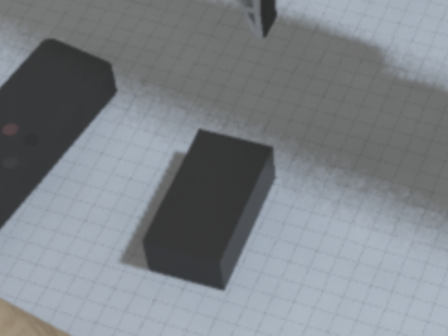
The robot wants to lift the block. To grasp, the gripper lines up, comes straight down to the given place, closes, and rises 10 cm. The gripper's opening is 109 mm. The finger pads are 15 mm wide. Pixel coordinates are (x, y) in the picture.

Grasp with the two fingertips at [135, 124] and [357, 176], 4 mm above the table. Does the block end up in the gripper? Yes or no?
No
